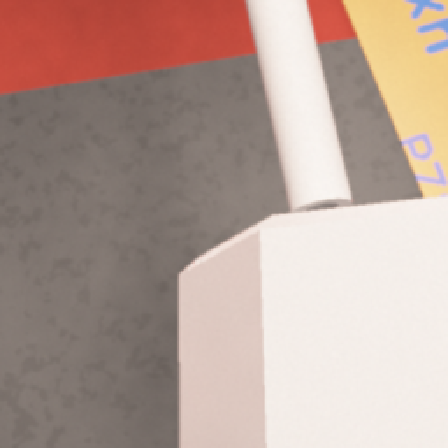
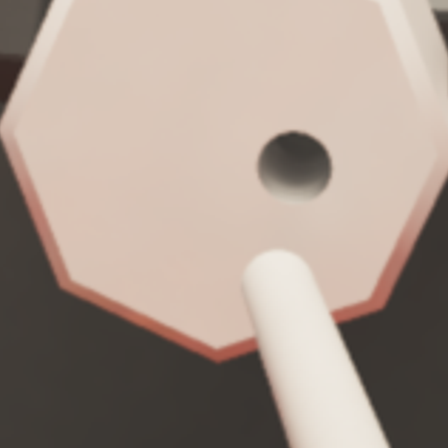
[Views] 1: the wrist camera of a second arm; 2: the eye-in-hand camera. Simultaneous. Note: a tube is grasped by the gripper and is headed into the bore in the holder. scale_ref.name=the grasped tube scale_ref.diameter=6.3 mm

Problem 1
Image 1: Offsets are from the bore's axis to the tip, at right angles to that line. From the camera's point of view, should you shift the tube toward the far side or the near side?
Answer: The near side
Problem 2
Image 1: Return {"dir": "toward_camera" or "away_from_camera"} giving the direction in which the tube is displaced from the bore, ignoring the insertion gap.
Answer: {"dir": "away_from_camera"}
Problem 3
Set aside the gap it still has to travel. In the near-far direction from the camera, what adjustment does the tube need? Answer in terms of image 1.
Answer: Move it nearer the camera.
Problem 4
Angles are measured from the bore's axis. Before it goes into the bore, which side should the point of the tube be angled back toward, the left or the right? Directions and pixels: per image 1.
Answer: It should be angled back toward the left.
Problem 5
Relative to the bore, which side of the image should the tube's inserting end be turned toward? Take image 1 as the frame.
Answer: Left
